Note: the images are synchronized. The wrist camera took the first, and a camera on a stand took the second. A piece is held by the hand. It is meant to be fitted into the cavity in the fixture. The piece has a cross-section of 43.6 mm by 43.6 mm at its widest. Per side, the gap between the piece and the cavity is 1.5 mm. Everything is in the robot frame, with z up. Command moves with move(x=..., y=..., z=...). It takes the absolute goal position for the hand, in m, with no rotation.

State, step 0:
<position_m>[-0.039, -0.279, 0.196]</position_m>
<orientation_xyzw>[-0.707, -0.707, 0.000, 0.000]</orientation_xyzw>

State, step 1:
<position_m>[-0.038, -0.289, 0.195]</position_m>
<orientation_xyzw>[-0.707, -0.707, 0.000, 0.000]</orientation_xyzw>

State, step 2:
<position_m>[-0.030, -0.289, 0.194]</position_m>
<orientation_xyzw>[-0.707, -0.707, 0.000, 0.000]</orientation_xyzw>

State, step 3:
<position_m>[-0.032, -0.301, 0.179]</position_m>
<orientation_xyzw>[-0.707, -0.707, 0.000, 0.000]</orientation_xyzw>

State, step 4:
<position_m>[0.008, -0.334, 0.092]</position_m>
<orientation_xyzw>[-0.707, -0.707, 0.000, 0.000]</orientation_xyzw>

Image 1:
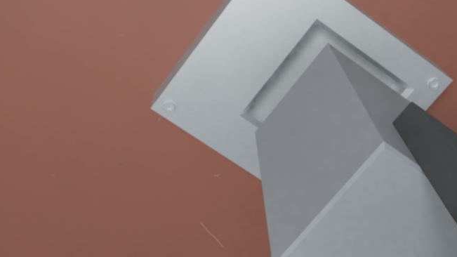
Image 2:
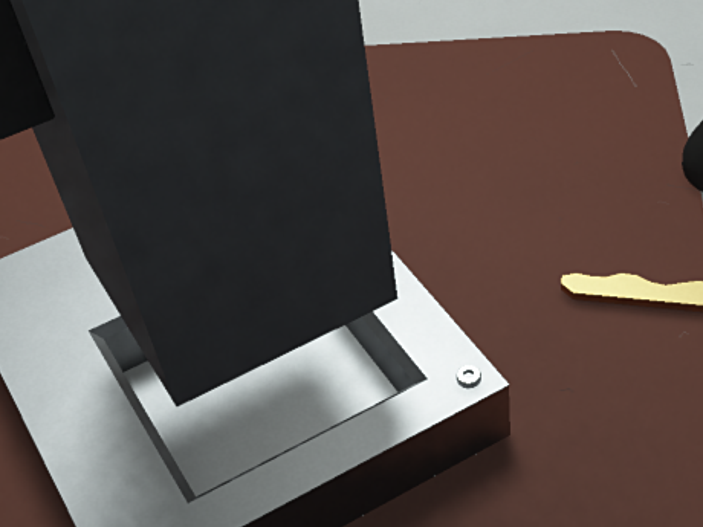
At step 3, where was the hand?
[-0.032, -0.301, 0.179]
